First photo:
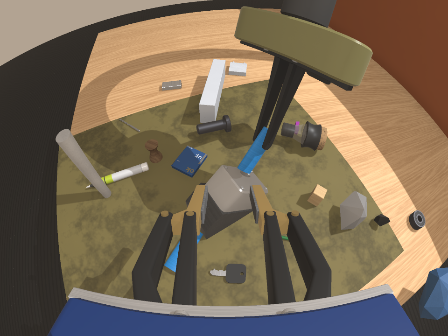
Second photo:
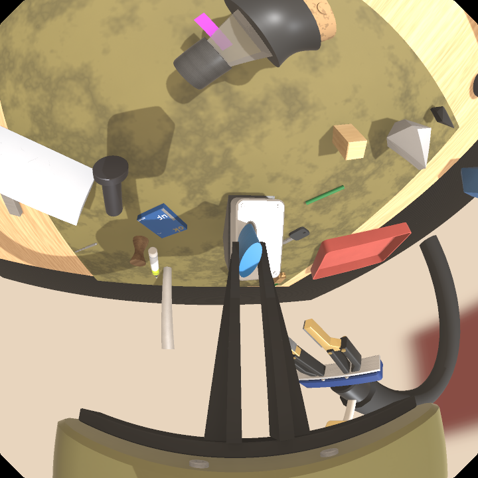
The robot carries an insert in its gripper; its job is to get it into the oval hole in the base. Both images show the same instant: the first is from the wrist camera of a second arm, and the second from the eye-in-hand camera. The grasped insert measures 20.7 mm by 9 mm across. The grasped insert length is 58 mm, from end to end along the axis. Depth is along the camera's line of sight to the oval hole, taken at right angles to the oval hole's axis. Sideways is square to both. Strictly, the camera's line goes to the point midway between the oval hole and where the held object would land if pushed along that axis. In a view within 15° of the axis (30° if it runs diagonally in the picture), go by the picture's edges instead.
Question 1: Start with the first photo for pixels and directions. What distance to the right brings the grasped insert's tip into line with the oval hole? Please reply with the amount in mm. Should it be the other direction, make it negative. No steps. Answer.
+4
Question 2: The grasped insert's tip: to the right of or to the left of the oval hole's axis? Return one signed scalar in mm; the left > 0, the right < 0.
+4
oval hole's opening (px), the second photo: [250, 234]
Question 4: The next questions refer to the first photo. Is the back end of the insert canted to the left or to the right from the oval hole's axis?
left
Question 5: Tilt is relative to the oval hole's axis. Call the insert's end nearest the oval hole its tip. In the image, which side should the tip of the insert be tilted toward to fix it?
Left
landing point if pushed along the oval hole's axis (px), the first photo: [243, 171]
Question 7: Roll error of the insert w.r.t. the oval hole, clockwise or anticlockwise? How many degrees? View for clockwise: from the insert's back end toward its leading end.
clockwise, 24 deg
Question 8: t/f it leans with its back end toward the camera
false
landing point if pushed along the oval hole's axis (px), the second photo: [244, 235]
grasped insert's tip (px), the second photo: [245, 235]
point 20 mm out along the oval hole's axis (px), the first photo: [256, 161]
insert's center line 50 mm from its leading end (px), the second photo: [249, 255]
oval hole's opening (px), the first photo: [245, 173]
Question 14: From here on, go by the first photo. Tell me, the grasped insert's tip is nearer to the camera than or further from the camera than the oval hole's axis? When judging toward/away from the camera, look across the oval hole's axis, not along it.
further
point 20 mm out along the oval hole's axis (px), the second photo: [256, 240]
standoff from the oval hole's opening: 1 mm
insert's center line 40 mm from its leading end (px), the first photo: [262, 142]
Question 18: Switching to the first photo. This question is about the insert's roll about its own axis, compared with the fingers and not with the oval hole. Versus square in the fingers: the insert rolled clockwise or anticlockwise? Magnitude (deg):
clockwise, 24 deg
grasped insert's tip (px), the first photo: [243, 170]
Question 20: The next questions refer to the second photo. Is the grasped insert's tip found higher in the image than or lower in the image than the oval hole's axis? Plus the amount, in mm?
0 mm
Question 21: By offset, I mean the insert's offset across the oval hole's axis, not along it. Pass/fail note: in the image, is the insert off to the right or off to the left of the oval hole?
Off to the left
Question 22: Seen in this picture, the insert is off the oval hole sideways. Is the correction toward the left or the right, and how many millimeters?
Toward the right, 4 mm
